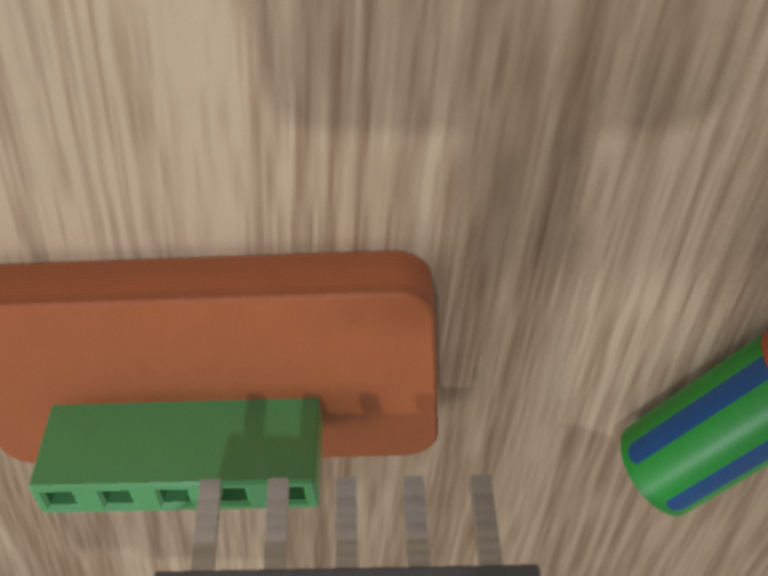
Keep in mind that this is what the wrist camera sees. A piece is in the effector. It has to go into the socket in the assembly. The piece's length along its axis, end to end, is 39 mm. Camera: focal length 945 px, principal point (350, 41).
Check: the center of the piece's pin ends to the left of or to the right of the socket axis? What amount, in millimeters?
right, 21.5 mm
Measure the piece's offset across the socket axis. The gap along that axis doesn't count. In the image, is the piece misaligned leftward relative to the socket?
No
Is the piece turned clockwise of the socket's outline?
Yes.
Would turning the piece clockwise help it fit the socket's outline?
No.
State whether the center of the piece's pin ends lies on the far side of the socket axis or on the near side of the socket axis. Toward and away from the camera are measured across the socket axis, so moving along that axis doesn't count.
near side
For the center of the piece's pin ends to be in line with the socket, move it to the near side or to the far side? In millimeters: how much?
far side, 20.8 mm
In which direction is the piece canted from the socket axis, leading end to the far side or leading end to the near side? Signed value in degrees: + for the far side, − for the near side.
-1
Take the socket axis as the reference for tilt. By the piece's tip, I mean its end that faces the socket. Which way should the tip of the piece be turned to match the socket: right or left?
Right
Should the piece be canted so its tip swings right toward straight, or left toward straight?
Right
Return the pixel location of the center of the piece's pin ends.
(345, 481)
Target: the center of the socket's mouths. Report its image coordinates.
(174, 498)
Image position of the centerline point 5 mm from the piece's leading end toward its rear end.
(346, 525)
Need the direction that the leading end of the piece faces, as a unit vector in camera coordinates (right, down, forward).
[-0.02, -0.63, 0.77]
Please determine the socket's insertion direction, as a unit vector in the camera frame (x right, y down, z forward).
[0.02, -0.61, 0.79]
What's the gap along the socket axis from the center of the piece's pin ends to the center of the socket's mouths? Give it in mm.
6.8 mm
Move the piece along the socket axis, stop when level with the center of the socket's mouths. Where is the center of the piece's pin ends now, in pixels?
(346, 428)
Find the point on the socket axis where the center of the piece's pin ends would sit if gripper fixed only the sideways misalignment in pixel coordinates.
(165, 550)
